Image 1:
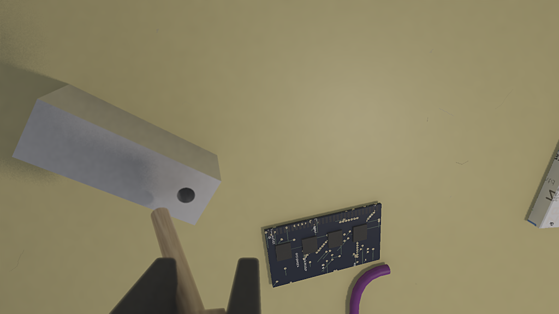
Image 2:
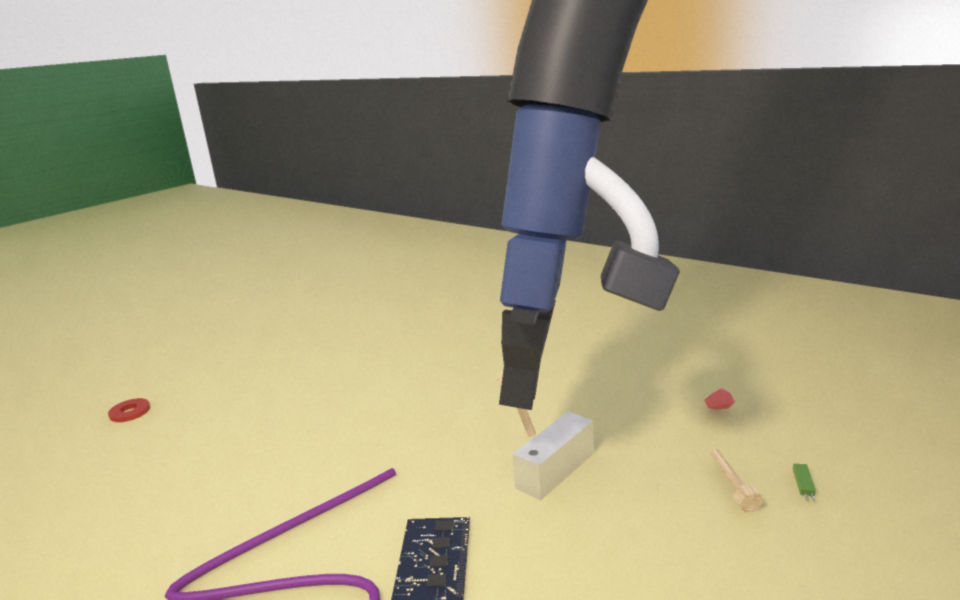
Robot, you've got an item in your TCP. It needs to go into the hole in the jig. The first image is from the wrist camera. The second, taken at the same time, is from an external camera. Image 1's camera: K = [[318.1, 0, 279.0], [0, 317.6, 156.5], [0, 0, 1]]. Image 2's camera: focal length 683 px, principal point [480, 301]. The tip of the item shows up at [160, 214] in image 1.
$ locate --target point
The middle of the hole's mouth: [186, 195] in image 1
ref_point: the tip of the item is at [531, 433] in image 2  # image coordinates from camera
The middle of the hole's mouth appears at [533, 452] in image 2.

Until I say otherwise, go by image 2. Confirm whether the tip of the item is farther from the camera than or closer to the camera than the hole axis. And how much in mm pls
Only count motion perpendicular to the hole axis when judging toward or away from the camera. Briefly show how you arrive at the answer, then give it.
Image 2: tip at [531, 433], hole at [533, 452]
Image 1: tip at [160, 214], hole at [186, 195]
Let g be the gap along the axis, d the offset away from image 2's camera, and s the offset to the right in image 2
s ≈ -0.5 mm
In image 2 it looks 11.8 mm out along the axis: 0.82 g + 0.57 d = 11.8
In image 1 it looks -7.8 mm across the axis (right is positive): -0.96 d - 0.26 s = -7.8
Solving: g = 8.6 mm, d = 8.3 mm
Answer: 8.3 mm farther

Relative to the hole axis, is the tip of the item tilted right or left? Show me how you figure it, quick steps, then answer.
Tip at [531, 433]
20 mm back along its center line: [522, 411]
If it were straight, that would be at [529, 405]
The difference has a component of 7.3 px left
At about 1.65 px/mm, that's 7.3 / 1.65 = 4.4 mm
Its back end leans asin(4.4 / 20) = 13° that way, so its tip points right
Answer: right

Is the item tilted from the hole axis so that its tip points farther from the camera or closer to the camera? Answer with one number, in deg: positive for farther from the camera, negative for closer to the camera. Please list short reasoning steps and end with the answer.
Tip at [531, 433]
20 mm back along its center line: [522, 411]
If it were straight, that would be at [529, 405]
The difference has a component of 4.2 px closer to the camera
At about 0.86 px/mm, that's 4.2 / 0.86 = 4.9 mm
Its back end leans asin(4.9 / 20) = 14° that way, so its tip points farther from the camera
Answer: 14
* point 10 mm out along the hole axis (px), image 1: [185, 209]
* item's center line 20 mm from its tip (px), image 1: [174, 259]
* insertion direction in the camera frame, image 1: [-0.23, -0.37, 0.90]
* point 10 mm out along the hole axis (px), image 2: [532, 438]
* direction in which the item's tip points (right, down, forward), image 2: [0.30, 0.77, 0.56]
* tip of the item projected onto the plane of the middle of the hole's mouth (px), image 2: [532, 445]
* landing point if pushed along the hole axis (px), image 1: [162, 201]

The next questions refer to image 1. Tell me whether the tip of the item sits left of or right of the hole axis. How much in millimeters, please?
7.6 mm left

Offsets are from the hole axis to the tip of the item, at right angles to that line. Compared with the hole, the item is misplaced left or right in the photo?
Left
